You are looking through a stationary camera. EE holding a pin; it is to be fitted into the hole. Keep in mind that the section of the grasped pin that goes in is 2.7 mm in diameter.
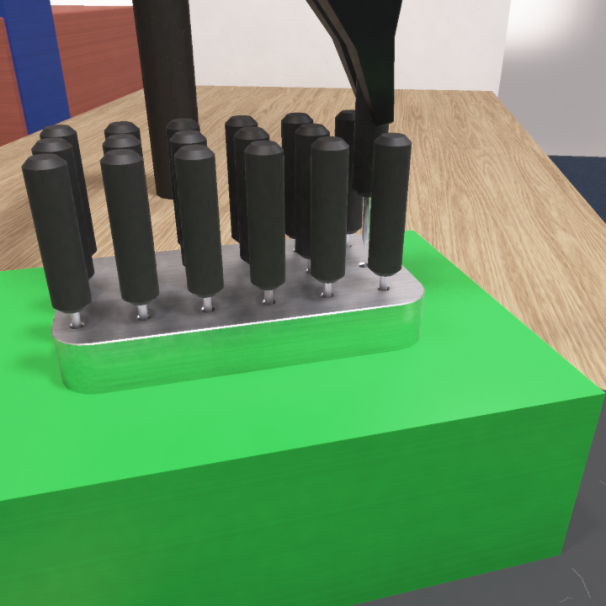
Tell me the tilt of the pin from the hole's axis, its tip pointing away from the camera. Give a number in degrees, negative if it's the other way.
-1
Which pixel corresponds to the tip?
x=365, y=247
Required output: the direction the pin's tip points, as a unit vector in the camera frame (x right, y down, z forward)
[0.00, 0.89, 0.45]
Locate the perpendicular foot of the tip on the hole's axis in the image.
x=364, y=248
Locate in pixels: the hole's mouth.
x=363, y=265
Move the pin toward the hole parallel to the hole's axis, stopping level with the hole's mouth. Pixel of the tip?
x=364, y=264
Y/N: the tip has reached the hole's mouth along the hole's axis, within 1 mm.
no
